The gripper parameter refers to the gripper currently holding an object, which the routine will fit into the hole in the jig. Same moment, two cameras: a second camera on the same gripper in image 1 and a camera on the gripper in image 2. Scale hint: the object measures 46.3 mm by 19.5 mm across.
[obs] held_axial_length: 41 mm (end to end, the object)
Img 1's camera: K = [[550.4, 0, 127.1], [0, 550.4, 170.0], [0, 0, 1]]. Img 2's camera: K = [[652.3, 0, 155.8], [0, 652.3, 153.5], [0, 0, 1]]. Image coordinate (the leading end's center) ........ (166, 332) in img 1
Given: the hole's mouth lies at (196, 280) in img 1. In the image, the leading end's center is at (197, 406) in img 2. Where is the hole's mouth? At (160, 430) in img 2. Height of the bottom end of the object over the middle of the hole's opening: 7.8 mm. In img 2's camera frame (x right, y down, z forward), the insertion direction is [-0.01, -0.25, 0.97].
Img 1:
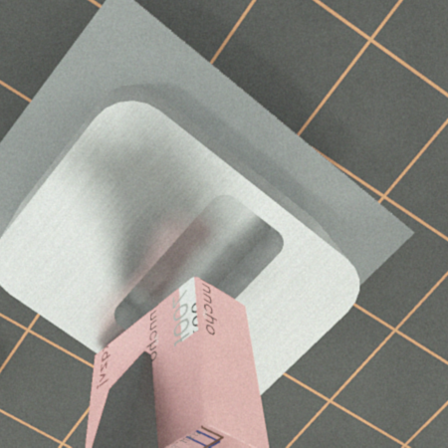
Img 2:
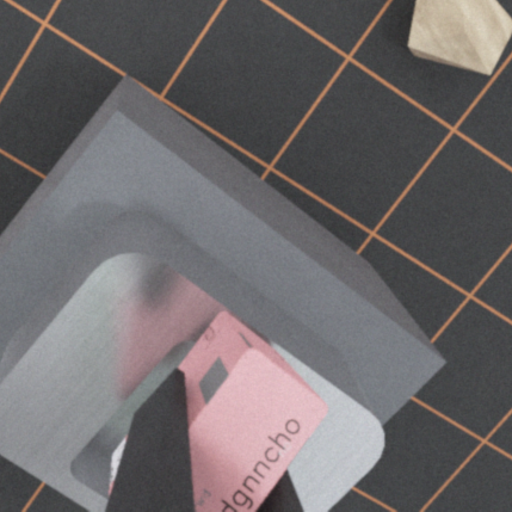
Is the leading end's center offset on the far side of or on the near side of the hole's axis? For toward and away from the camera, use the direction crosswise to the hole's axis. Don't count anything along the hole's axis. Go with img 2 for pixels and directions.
Near side
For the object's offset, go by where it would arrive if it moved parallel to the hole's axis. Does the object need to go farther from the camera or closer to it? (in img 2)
Farther from the camera, by 12.3 mm.
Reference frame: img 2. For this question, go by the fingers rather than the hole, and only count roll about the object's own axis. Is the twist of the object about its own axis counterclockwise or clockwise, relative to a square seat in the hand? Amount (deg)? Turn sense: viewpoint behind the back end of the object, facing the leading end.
Clockwise, 1°
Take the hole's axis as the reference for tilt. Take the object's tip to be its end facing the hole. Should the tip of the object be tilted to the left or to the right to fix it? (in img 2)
The tip should be tilted to the right.
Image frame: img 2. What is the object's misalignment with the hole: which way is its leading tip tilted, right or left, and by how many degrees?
Left, 3 degrees
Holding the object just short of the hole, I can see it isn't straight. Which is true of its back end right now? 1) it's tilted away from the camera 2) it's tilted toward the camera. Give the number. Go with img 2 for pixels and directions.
2
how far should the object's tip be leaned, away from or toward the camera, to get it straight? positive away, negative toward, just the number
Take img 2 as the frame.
-19°
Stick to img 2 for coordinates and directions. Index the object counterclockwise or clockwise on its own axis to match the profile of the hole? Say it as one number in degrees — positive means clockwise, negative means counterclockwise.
0
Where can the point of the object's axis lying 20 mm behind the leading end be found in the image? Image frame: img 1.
(167, 396)
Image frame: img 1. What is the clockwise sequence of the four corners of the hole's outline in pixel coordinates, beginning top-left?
(222, 188), (291, 241), (173, 363), (107, 316)
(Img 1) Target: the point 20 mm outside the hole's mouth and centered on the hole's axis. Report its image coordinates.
(204, 317)
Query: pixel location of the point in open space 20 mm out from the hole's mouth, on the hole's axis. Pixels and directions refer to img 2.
(162, 486)
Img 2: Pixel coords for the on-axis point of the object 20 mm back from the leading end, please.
(205, 435)
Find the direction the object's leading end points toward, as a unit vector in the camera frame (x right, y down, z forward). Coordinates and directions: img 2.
[-0.03, 0.07, 1.00]
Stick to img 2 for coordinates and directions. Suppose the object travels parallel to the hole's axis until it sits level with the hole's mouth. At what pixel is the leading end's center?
(195, 387)
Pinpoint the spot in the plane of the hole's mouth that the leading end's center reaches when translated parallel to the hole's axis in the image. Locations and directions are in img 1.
(165, 318)
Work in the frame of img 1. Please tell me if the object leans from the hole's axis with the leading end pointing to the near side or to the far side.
Near side
